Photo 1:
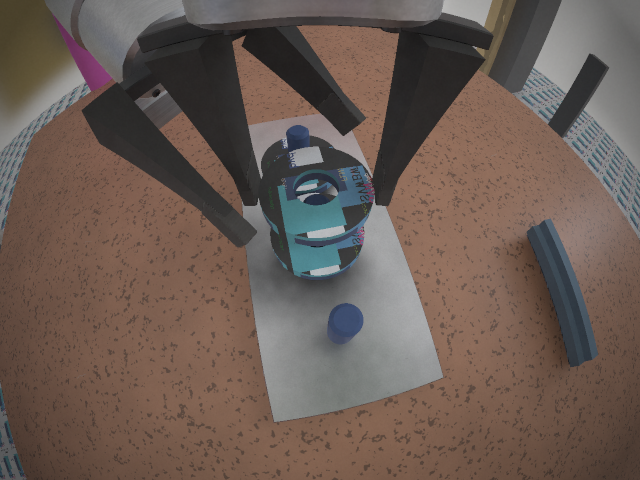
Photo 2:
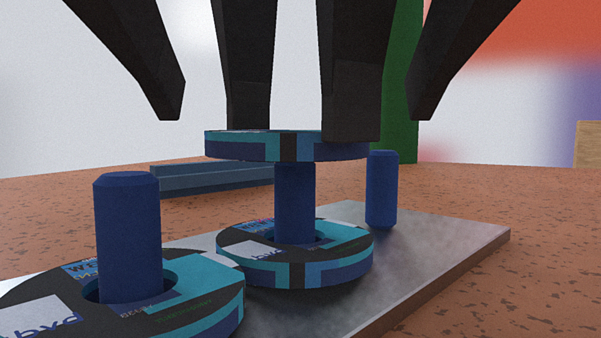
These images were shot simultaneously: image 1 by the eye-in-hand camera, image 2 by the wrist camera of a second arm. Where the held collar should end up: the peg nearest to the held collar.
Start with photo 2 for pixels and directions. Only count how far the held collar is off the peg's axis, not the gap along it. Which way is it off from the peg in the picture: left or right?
Left

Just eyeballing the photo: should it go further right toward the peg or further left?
It should go further right.

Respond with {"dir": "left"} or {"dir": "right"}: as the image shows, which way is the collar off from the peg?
{"dir": "left"}

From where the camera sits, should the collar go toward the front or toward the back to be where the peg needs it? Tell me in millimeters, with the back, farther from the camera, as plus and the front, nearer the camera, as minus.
+2 mm
